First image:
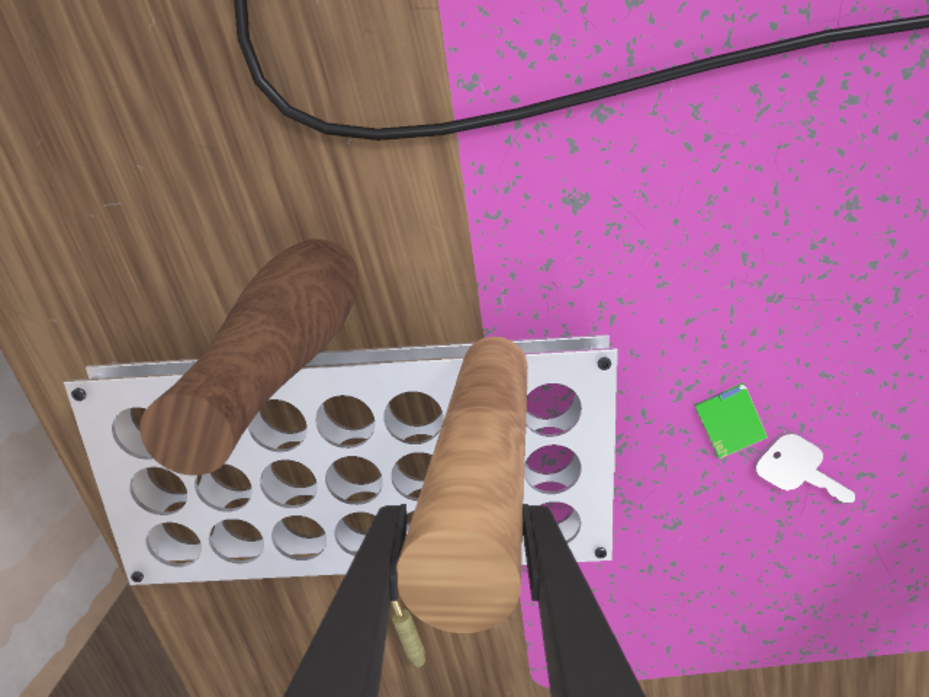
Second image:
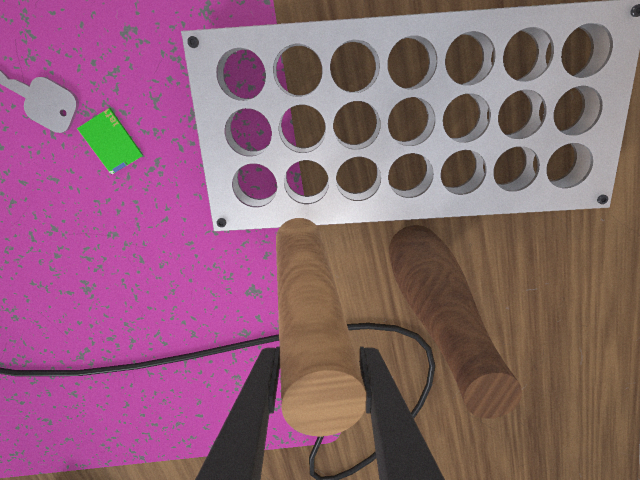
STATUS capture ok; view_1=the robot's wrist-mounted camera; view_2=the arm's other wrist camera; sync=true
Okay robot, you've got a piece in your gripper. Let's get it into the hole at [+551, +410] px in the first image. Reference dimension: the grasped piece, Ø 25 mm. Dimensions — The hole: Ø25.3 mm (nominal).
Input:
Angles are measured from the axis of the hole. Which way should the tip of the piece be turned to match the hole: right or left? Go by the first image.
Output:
Left
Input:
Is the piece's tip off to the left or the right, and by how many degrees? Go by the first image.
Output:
The right, 6°
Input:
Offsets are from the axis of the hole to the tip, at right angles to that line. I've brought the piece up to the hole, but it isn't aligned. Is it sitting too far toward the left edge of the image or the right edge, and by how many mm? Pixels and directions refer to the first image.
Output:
The left edge, 18.5 mm
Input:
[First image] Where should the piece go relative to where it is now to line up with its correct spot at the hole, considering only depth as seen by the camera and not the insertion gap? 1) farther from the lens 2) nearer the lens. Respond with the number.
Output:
1
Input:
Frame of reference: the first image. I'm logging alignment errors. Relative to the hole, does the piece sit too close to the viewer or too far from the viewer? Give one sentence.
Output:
It sits too close to the viewer.
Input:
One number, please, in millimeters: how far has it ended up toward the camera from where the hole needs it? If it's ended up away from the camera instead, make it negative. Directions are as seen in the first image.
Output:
+30.8 mm
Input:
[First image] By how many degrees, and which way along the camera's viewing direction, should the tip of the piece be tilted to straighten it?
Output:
4° toward the camera
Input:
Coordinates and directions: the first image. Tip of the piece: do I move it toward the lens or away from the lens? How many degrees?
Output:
Toward the lens, 4°
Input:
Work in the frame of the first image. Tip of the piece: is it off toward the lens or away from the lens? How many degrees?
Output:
Away from the lens, 4°
